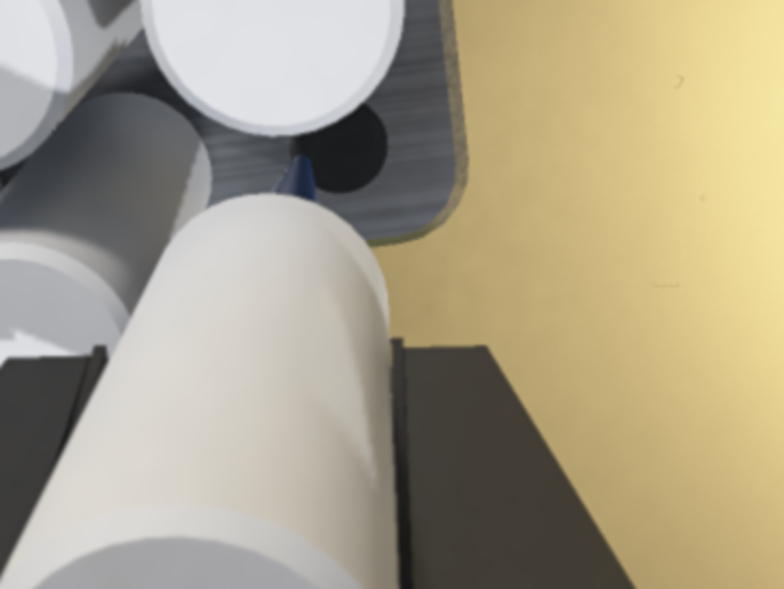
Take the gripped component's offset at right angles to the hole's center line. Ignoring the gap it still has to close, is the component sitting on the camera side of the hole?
No
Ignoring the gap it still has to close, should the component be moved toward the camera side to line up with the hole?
Yes
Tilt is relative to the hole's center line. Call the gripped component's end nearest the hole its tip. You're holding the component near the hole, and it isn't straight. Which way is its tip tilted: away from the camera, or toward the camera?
away
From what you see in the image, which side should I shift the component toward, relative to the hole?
The right
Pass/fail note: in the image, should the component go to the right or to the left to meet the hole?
To the right
